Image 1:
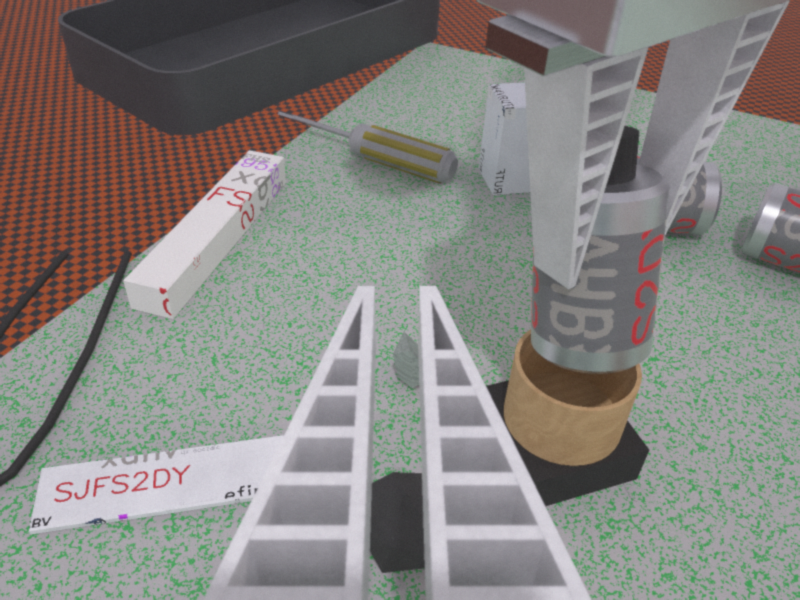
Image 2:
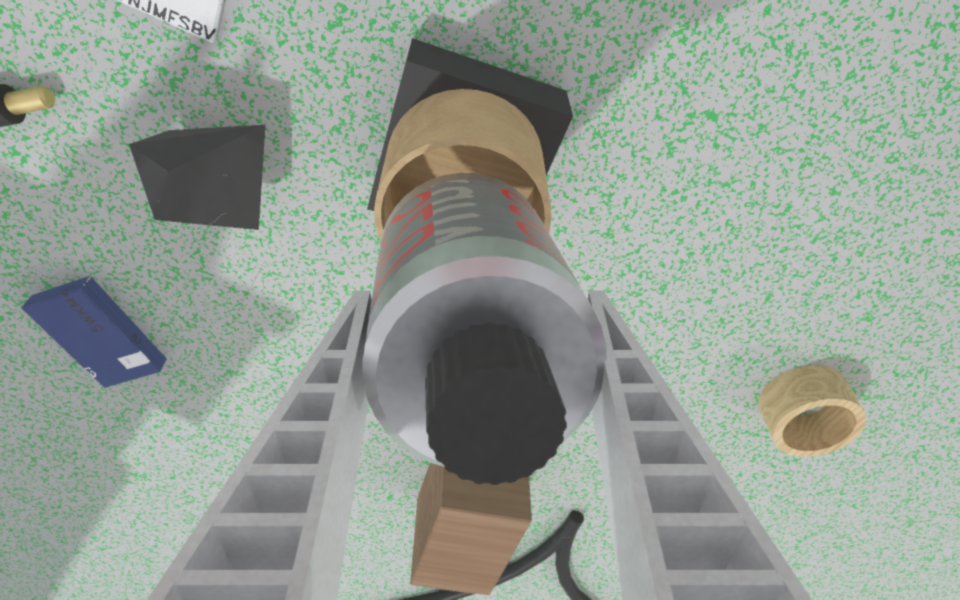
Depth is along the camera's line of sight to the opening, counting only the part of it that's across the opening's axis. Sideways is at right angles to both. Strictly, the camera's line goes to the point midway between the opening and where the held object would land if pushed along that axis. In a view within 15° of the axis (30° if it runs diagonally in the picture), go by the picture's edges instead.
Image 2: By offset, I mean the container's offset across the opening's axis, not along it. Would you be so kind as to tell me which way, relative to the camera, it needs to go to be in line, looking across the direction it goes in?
Toward the camera
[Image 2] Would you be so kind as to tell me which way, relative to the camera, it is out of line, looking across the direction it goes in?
Away from the camera
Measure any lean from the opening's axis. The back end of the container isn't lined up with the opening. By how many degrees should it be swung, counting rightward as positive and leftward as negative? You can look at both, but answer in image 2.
-4°
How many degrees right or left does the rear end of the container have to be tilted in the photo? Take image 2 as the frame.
4° left.
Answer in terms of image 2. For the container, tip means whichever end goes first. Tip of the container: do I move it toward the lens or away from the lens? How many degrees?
Toward the lens, 15°
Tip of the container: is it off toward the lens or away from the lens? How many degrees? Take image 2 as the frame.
Away from the lens, 15°
